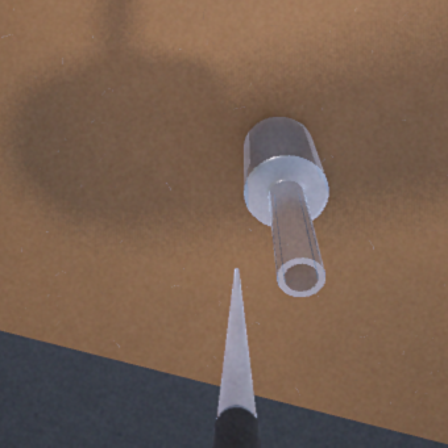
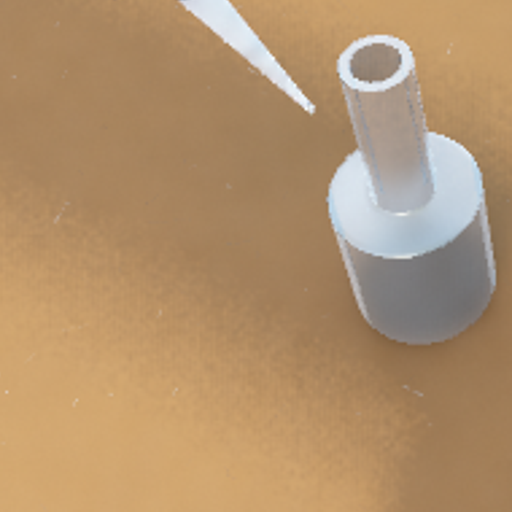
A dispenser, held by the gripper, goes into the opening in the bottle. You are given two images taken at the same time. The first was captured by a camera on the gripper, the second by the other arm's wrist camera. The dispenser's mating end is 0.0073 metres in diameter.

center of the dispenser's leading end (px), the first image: [236, 270]
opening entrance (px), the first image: [301, 277]
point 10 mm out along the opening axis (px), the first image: [304, 298]
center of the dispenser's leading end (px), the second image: [312, 111]
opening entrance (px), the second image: [375, 62]
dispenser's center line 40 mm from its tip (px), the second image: [226, 22]
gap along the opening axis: 33 mm
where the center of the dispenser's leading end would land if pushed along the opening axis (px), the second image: [338, 196]
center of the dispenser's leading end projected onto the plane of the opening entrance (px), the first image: [237, 205]
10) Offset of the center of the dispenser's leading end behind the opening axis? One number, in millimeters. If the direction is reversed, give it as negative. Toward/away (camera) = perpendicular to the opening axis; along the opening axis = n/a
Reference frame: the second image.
-40
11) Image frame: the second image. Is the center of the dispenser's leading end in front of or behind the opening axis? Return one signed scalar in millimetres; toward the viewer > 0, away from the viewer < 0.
+40
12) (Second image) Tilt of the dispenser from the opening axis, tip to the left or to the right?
right
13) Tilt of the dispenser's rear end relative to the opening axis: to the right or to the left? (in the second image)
left
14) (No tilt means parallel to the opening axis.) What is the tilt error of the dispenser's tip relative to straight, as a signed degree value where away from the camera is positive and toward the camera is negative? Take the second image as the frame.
+8°
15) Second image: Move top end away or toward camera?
away
